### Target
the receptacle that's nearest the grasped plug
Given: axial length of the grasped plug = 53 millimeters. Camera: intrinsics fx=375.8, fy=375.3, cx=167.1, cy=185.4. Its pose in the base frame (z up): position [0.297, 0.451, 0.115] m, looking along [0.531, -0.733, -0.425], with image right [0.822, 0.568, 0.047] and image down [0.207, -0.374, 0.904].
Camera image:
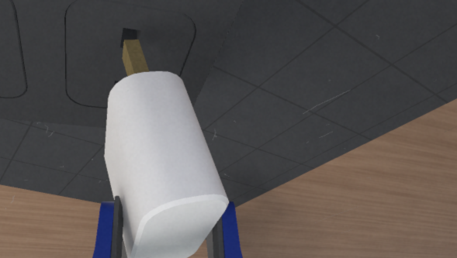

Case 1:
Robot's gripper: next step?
Tilt the grasped plug's back end 12° left and 3° away from the camera, pivoting on its leading end. Turn it 2° clockwise, as seen from its back end. Shift the grasped plug 2.0 mm away from the camera. Then guide it straight in.
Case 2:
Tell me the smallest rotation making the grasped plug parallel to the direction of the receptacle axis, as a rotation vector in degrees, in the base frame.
[9, -9, 0]
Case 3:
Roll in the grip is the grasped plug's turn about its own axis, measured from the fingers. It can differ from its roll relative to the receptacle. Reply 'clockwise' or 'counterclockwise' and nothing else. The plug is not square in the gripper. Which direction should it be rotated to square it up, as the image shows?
counterclockwise
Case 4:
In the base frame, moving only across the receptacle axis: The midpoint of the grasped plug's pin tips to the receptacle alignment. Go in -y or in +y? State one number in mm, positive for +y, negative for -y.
-1.9
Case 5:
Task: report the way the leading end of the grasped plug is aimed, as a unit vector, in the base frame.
[-0.16, -0.15, -0.98]
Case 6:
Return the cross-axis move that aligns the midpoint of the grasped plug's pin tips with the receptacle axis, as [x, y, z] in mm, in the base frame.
[0.7, -1.9, 0.0]
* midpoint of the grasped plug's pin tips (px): (126, 77)
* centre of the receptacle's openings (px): (125, 66)
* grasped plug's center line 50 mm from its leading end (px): (170, 227)
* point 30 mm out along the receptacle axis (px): (125, 148)
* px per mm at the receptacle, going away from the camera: 2.3
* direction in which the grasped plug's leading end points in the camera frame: [-0.26, -0.86, 0.44]
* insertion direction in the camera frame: [-0.05, -0.90, 0.42]
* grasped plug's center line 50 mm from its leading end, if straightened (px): (126, 236)
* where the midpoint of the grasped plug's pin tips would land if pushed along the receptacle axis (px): (126, 61)
